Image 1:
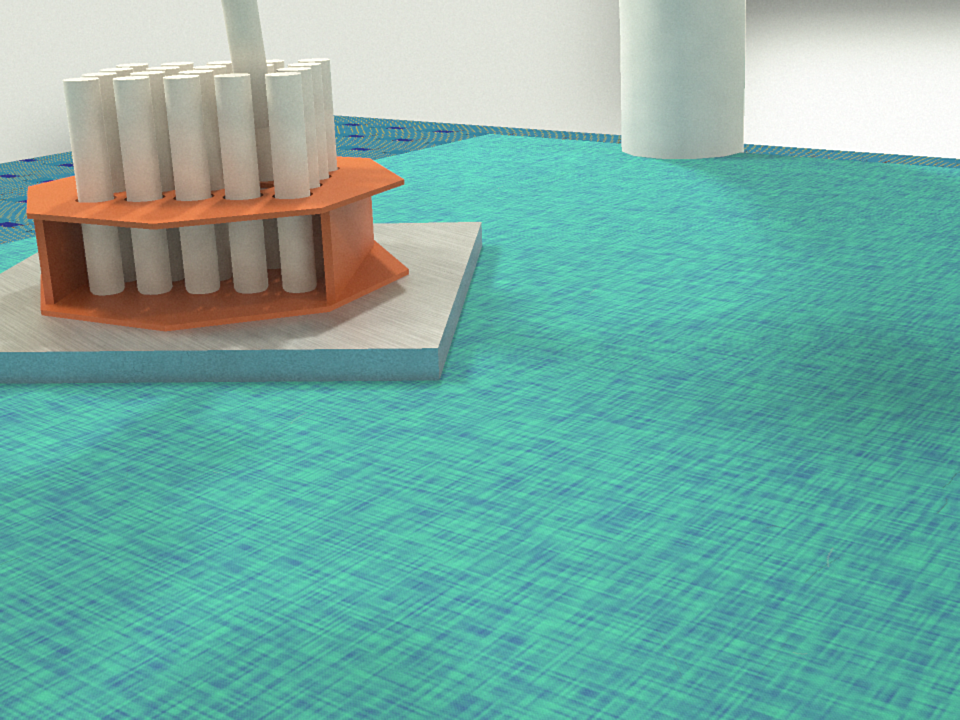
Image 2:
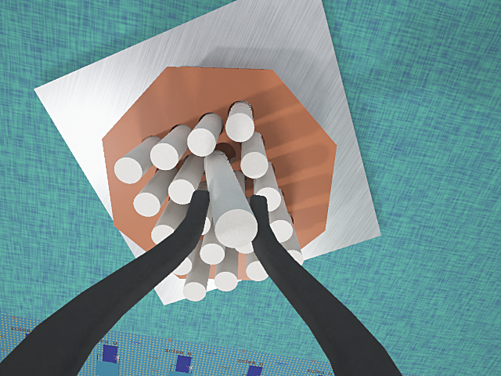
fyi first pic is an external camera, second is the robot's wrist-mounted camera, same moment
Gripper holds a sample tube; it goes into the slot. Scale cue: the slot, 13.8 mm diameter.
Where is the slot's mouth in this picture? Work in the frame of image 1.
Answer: (255, 186)

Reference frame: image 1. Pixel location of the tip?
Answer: (258, 124)

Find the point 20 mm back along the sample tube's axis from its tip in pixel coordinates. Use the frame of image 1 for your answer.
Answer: (249, 67)

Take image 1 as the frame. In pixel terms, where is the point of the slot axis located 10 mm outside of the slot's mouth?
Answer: (252, 158)

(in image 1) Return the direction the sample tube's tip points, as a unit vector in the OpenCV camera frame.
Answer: [0.07, 0.89, 0.45]

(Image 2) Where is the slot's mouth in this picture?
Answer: (223, 154)

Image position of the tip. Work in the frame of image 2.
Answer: (215, 161)

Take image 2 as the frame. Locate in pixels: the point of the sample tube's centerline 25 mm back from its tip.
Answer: (220, 176)

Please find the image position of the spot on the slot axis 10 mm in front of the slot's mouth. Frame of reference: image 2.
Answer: (222, 159)

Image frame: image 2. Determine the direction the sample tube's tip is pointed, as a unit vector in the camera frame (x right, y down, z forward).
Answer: [-0.17, -0.34, 0.92]

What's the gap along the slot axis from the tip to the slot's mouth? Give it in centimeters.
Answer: 2.14 cm

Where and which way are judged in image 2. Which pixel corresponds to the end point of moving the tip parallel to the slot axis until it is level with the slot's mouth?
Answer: (219, 150)

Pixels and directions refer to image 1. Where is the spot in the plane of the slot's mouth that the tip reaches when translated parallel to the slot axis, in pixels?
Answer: (264, 185)

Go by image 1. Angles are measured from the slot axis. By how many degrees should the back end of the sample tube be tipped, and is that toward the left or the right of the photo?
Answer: 4°, toward the right.

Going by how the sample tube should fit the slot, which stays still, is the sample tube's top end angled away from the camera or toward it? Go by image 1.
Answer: The top end is angled 9 degrees toward the camera.

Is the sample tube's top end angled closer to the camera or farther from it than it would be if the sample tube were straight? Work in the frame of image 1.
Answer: It's angled closer to the camera.

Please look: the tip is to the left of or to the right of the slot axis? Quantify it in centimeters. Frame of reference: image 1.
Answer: 0.31 cm right

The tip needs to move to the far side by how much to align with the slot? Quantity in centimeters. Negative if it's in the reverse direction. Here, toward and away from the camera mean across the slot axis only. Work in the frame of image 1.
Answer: -0.05
